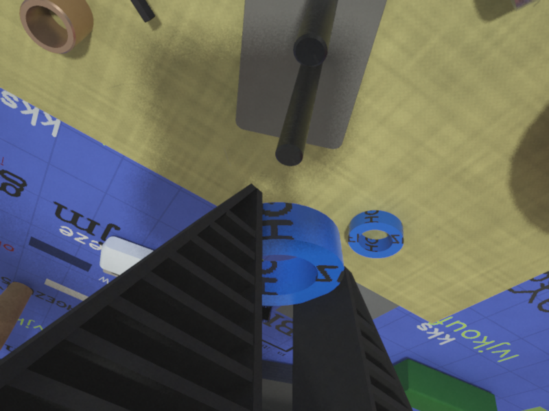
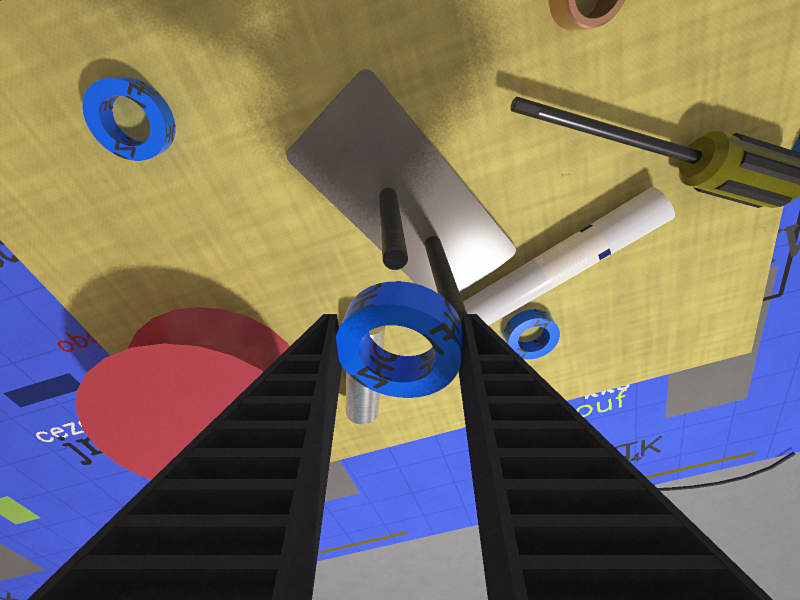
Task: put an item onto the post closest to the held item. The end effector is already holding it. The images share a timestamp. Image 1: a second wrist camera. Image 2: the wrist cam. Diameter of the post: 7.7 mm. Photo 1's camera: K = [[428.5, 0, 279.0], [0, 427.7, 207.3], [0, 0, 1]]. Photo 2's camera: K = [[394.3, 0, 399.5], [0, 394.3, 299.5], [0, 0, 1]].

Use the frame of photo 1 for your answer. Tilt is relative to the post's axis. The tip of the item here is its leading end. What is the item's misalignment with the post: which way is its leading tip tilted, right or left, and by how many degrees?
Left, 12.2 degrees
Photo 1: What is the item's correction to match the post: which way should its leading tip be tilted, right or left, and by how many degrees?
Right, 12.2 degrees
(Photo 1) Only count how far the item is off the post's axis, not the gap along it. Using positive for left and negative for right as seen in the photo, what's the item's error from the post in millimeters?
-1.7 mm
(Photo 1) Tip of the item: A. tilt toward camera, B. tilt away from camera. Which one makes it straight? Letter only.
B
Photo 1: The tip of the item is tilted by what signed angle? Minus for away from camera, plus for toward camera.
+4.9°
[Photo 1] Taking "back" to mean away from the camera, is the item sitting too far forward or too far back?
too far forward
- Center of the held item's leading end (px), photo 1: (275, 240)
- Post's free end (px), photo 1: (288, 156)
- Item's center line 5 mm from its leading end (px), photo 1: (276, 260)
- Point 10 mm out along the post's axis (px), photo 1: (282, 181)
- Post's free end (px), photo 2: (395, 259)
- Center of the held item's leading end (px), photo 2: (402, 329)
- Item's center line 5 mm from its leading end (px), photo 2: (399, 343)
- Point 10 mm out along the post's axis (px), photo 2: (397, 275)
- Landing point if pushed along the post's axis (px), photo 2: (395, 267)
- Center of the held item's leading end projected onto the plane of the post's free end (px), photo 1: (296, 152)
